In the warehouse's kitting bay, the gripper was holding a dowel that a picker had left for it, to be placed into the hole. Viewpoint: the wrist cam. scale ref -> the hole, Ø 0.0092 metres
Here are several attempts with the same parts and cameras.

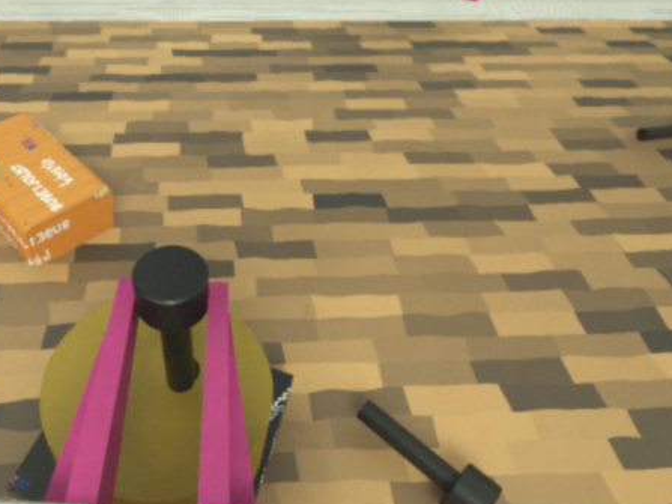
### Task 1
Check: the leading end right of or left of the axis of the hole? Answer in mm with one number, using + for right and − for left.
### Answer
-0.7

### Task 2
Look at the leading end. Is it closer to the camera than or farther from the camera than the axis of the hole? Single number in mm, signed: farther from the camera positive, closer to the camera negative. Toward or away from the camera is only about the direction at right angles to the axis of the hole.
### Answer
-4.6

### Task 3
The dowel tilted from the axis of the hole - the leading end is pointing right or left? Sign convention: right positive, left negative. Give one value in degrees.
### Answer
2.3

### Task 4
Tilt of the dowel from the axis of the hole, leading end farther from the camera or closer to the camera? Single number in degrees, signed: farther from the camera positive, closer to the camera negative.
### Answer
-0.1

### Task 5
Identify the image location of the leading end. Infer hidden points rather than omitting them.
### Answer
[180, 379]

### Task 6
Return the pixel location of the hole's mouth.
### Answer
[183, 369]

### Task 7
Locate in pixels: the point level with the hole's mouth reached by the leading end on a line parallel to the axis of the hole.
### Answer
[180, 385]

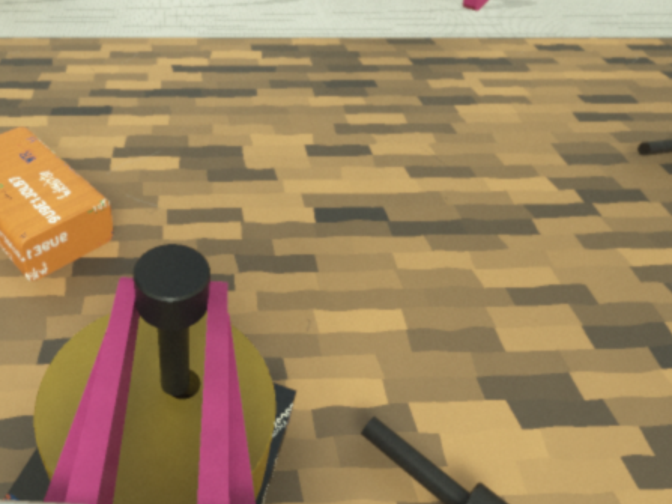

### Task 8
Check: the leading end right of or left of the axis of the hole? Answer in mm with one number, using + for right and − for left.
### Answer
-2.0

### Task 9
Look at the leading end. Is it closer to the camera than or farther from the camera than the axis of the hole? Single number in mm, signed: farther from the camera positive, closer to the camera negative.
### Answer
-0.6

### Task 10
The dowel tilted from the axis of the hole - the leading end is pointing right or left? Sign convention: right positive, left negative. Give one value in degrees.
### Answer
0.0

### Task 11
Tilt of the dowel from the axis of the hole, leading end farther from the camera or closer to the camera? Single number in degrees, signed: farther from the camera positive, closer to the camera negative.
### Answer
0.0

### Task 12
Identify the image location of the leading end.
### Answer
[174, 382]

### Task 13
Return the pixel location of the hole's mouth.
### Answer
[182, 383]

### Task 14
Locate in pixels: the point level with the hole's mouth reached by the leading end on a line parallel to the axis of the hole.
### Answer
[174, 385]

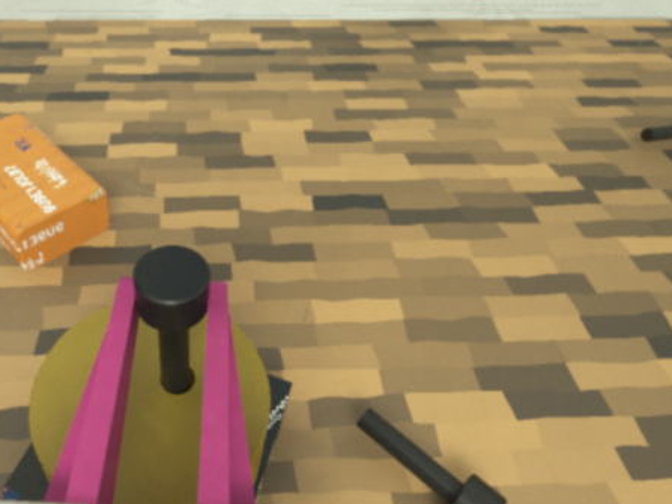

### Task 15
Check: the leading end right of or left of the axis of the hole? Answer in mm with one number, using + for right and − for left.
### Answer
-0.6

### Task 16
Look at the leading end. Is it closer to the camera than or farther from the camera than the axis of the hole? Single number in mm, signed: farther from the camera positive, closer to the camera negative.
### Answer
-0.4

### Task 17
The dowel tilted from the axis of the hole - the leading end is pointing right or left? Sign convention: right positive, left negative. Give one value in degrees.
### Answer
0.0

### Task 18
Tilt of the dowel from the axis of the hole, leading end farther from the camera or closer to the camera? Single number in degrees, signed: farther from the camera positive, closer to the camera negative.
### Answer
0.0

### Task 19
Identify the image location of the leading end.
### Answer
[175, 379]

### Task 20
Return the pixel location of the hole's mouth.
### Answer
[177, 378]

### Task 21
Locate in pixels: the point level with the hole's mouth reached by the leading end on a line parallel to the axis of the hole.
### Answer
[175, 379]

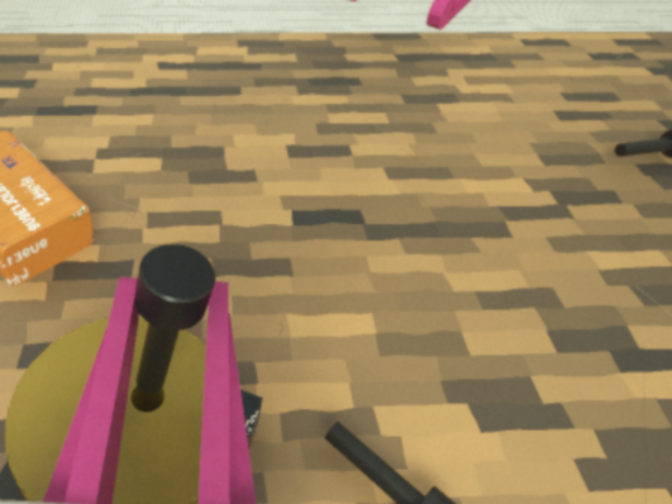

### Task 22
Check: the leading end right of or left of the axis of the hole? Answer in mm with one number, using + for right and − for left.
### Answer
1.0

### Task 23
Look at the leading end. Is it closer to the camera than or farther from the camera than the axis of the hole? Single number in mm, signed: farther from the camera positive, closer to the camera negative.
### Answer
-1.8

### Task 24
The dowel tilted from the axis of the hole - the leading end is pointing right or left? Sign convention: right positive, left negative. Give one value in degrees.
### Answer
-10.5

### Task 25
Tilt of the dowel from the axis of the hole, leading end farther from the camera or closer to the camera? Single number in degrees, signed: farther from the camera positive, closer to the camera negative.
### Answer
0.0

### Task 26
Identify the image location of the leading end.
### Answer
[150, 380]

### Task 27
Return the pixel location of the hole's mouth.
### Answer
[147, 396]

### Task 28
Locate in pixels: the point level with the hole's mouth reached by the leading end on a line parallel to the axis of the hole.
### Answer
[152, 401]

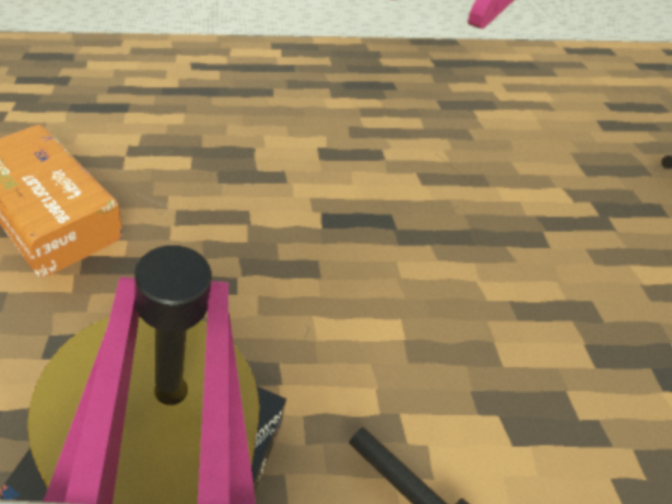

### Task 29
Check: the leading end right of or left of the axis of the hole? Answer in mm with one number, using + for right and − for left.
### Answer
-0.4

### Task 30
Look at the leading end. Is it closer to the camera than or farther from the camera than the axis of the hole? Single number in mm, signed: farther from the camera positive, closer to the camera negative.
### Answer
-1.6

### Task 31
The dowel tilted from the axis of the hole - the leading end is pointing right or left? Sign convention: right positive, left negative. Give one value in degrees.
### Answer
-3.1

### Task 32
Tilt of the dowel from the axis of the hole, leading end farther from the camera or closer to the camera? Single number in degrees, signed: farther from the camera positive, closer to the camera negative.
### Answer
0.7

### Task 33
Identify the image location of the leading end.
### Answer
[168, 379]

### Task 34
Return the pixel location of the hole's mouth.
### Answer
[171, 389]

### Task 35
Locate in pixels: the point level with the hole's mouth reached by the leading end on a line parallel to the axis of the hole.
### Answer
[169, 395]

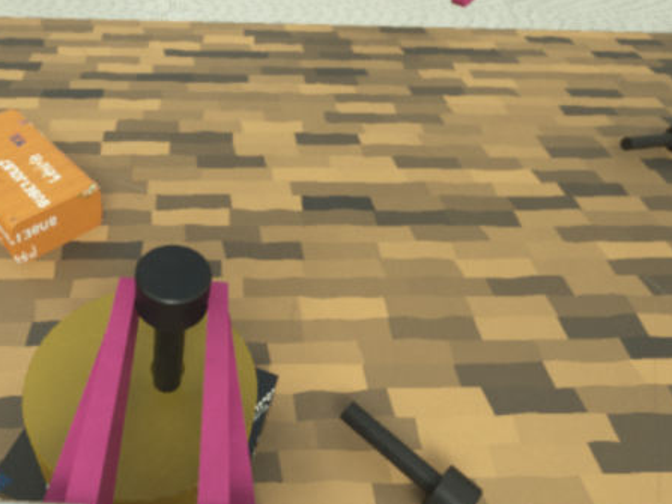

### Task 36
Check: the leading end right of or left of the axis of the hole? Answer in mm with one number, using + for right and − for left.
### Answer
-0.2

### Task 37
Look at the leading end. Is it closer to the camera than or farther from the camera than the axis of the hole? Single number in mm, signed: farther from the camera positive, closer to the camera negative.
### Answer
-4.9

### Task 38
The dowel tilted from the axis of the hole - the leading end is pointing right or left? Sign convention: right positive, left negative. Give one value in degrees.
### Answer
-2.0

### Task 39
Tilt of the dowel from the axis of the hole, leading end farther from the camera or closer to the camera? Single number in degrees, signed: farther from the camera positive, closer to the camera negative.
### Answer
-0.2

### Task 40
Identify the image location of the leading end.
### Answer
[166, 380]

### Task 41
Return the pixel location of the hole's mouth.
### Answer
[167, 367]

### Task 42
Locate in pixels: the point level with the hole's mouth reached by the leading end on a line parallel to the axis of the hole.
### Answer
[166, 384]

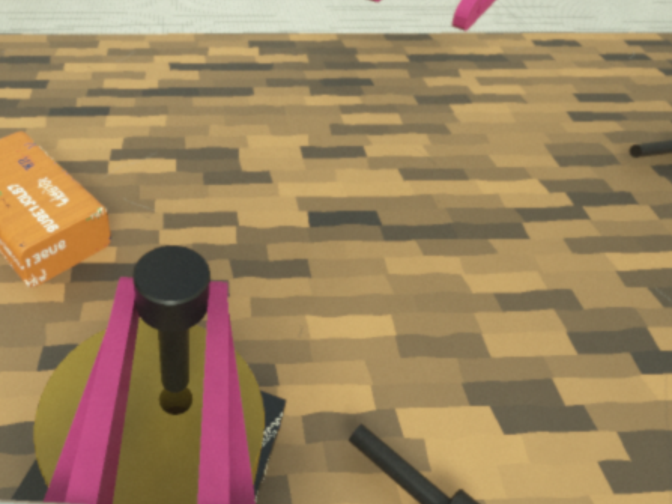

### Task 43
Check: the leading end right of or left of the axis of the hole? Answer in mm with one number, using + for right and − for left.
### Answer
0.0

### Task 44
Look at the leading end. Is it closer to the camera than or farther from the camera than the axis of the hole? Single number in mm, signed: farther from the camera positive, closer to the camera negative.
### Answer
0.0

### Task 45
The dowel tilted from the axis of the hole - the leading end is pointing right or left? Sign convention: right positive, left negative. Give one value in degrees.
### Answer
0.0

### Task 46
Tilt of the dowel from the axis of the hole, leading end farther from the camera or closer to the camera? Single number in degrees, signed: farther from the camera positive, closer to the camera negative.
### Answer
0.0

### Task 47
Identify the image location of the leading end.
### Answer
[175, 379]

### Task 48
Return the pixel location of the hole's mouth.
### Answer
[175, 399]

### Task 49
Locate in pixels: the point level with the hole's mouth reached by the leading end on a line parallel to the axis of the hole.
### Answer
[175, 399]
